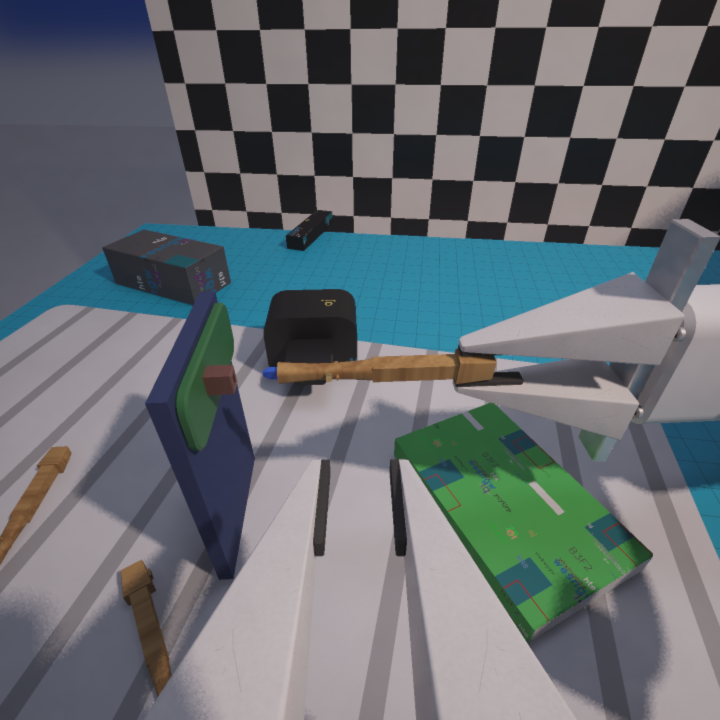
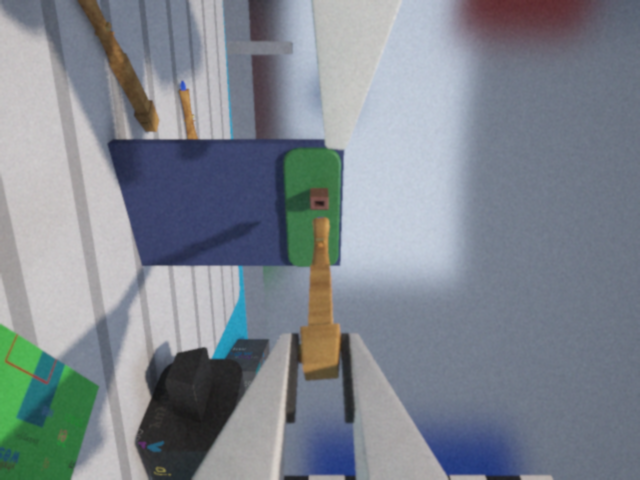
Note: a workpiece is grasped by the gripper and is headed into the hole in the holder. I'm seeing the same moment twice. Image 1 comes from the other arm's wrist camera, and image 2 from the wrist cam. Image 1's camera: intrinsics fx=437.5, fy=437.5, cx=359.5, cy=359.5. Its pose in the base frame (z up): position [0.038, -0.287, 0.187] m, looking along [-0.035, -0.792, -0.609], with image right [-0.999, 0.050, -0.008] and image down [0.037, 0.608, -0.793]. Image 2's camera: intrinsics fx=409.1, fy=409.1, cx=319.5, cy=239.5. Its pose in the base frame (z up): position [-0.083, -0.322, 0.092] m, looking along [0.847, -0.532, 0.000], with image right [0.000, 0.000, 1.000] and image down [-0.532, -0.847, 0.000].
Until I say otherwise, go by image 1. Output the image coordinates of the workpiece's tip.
(262,373)
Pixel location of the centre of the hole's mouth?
(234,379)
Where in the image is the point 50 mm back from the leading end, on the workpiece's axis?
(407,368)
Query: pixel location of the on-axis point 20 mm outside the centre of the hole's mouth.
(293,377)
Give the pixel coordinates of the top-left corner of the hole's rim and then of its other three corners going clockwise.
(233,372), (236,381), (234,386), (232,377)
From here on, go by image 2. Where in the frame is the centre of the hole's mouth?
(319,203)
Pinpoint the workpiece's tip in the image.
(320,217)
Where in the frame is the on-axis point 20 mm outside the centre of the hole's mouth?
(319,227)
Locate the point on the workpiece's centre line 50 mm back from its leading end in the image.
(320,295)
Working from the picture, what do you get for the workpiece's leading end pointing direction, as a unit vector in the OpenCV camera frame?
[0.00, -0.53, 0.85]
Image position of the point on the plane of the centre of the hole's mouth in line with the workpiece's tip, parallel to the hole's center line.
(320,207)
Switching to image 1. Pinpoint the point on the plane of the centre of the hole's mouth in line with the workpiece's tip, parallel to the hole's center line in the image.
(234,374)
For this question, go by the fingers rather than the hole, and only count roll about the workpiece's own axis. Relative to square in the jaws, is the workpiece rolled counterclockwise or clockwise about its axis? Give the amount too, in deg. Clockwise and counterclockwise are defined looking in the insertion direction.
Unclear from this view: somewhere between 0° and 29° counterclockwise. I'd look again from closer, or from another side.
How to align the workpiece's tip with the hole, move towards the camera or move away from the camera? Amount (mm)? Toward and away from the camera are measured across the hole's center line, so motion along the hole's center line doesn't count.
Towards, 1 mm
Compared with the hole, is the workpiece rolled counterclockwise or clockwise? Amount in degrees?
Can't tell exactly from this view: probably between 5° clockwise and 24° counterclockwise. A closer look or another angle would help.
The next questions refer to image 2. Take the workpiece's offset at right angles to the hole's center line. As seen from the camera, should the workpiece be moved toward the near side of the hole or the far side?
near
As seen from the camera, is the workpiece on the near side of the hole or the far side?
far
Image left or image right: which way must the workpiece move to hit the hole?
Image left
